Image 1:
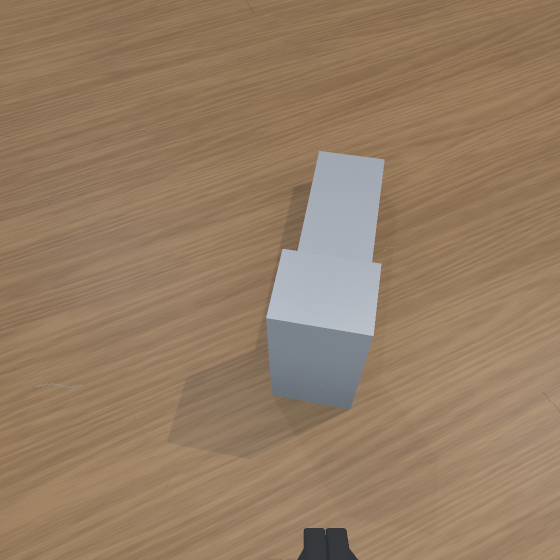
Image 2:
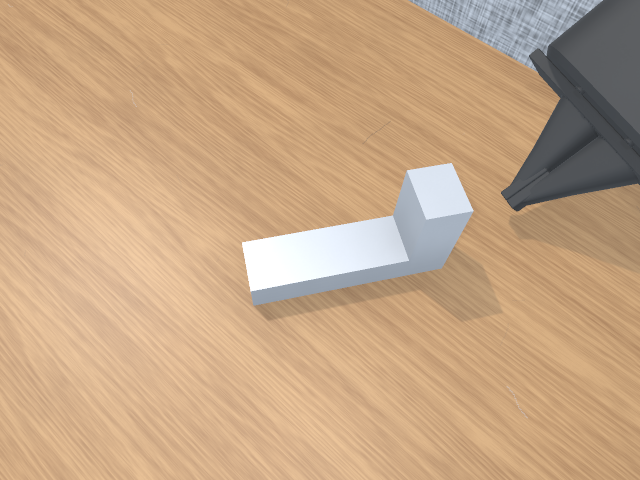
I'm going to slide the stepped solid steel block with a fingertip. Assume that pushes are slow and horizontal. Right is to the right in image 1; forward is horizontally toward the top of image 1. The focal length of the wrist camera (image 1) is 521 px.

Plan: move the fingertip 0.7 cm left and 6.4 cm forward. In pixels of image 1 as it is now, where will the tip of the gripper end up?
[294, 328]

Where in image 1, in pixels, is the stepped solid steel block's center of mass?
[330, 282]

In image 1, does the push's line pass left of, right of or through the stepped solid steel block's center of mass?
Left of it

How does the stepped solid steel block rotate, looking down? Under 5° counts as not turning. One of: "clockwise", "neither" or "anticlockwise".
clockwise
